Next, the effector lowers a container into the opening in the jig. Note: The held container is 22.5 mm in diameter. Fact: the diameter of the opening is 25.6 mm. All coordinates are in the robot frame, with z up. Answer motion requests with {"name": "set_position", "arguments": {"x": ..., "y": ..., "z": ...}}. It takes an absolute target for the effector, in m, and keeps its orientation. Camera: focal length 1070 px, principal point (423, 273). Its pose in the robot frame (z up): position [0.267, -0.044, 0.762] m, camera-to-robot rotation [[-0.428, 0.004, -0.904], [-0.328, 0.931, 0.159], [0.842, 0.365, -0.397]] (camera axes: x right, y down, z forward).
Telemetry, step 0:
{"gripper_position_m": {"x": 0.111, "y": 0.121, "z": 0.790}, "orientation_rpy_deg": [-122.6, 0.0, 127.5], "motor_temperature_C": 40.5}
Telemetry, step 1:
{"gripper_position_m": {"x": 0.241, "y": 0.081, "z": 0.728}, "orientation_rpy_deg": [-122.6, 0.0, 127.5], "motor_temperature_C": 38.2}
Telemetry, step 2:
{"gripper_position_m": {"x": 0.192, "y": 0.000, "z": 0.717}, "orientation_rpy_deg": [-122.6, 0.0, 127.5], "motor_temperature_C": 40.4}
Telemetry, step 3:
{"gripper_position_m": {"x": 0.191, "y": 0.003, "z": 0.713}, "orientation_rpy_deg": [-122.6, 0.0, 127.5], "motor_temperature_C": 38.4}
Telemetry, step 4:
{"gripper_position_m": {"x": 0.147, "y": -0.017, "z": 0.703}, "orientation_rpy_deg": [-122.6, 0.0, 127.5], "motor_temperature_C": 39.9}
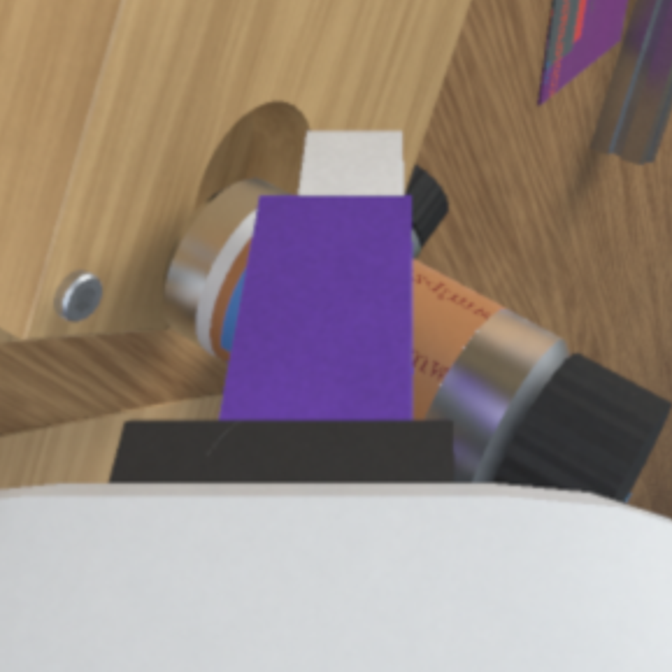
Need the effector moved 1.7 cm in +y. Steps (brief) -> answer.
Now at {"x": 0.147, "y": -0.017, "z": 0.703}
Move by {"x": 0.000, "y": 0.017, "z": 0.000}
x: 0.147 + 0.000 = 0.147
y: -0.017 + 0.017 = 0.000
z: 0.703 + 0.000 = 0.703
=> {"name": "set_position", "arguments": {"x": 0.147, "y": 0.000, "z": 0.703}}
